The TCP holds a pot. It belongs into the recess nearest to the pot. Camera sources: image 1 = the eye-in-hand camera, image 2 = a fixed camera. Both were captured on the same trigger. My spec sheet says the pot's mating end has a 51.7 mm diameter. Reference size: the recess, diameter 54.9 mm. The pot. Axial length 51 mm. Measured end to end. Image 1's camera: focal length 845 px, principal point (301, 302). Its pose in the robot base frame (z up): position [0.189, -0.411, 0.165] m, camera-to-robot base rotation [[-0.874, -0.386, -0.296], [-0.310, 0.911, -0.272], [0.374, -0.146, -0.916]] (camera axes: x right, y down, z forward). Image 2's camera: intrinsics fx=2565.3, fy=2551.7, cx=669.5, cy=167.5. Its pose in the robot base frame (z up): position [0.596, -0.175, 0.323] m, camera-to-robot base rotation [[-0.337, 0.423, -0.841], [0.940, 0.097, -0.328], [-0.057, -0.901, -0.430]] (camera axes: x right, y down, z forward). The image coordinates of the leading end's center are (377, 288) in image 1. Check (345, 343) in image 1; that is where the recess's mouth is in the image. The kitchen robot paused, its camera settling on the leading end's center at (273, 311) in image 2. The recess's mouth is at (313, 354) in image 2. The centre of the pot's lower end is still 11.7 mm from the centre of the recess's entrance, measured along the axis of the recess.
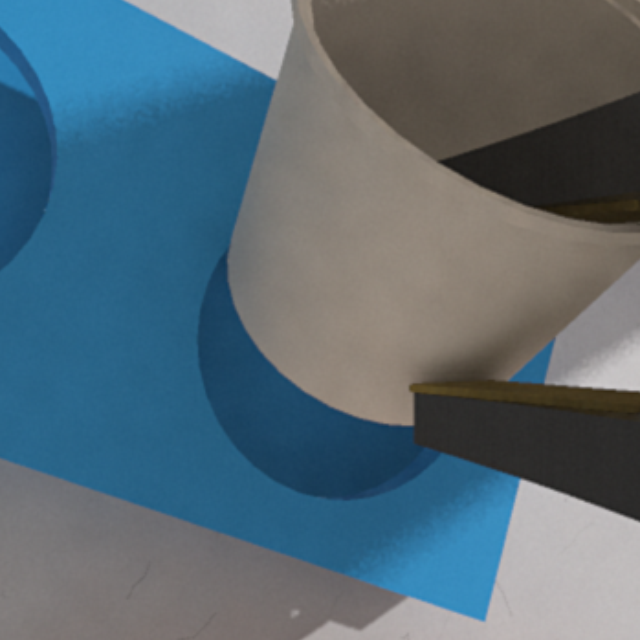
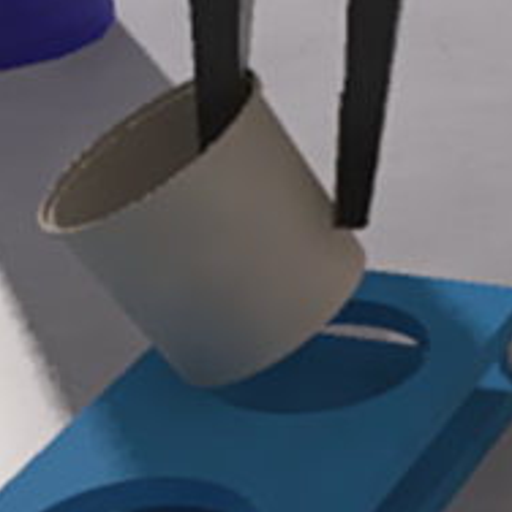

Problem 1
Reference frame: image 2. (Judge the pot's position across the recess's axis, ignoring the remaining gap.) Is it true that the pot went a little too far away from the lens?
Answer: Yes

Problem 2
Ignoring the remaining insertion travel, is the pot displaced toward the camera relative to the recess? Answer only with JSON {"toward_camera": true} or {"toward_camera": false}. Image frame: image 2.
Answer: {"toward_camera": false}
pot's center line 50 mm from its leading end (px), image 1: (523, 51)
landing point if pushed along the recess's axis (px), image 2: (279, 355)
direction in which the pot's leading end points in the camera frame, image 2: [0.50, 0.76, 0.41]
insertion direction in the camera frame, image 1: [-0.37, 0.15, 0.92]
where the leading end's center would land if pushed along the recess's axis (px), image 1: (347, 298)
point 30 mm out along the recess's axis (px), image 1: (431, 323)

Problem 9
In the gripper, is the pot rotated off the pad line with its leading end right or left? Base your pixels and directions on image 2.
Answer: right
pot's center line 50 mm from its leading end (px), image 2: (149, 149)

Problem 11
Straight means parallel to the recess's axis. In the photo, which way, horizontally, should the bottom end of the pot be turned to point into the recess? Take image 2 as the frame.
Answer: Left

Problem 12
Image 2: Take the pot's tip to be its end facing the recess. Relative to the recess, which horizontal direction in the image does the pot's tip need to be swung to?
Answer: Left
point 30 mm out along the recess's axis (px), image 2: (298, 241)

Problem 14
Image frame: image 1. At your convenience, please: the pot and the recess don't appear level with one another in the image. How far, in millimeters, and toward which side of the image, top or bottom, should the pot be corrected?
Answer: Toward the bottom, 7.8 mm

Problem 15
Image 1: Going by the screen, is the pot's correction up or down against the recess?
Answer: The correction is down on the screen.
